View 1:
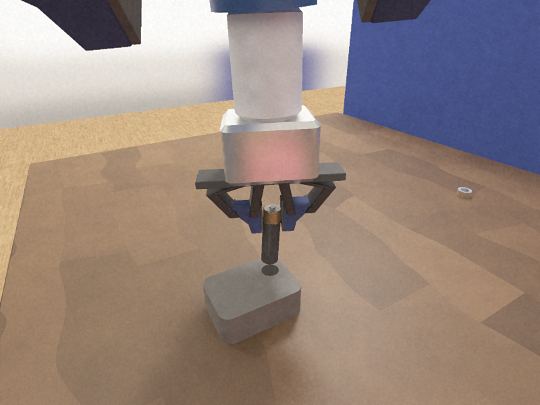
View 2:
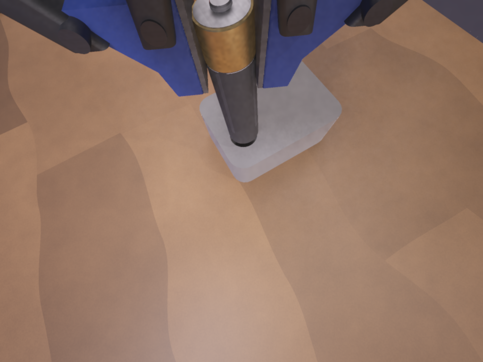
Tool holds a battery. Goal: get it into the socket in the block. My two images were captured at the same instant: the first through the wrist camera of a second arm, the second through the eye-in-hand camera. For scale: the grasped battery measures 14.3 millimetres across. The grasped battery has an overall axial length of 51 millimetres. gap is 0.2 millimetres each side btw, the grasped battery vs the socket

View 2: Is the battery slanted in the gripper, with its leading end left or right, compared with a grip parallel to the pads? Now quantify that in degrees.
4° right
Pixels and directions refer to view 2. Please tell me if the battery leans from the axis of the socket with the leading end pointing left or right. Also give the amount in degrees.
3° right
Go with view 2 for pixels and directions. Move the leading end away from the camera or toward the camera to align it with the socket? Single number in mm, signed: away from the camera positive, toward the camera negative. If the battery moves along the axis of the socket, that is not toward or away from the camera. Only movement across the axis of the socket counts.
3.2
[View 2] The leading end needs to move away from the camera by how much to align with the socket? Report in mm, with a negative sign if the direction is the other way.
3.2
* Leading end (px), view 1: (269, 259)
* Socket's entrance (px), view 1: (270, 270)
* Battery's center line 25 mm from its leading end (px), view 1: (270, 234)
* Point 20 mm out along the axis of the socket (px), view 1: (269, 251)
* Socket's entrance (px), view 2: (243, 134)
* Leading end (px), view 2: (243, 130)
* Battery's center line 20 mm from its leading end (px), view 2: (238, 102)
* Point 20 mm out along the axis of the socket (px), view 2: (241, 110)
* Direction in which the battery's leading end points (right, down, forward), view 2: [0.10, 0.27, 0.96]
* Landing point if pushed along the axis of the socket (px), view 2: (244, 140)
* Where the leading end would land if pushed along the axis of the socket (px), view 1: (269, 267)
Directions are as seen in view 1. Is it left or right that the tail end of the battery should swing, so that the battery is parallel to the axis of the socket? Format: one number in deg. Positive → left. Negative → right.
3
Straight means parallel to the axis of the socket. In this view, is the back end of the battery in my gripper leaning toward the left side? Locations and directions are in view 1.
No
